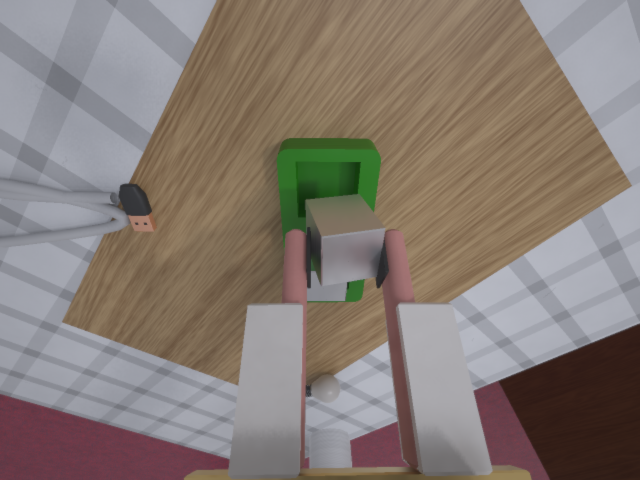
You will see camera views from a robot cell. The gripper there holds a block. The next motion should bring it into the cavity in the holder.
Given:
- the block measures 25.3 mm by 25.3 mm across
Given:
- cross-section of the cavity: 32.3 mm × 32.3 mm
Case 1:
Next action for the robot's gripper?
Swing the block's back end 13° left, pivoting on its leading end. Move the block 5.2 mm towards the camera. Then push it straight in.
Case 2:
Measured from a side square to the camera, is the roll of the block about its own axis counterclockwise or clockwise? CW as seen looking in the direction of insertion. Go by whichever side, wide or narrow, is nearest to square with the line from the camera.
Clockwise
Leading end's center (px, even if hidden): (331, 220)
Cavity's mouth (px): (327, 191)
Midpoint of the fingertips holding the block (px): (343, 237)
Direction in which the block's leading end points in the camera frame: [-0.24, -0.57, 0.79]
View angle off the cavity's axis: 27°
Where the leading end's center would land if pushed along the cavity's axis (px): (329, 200)
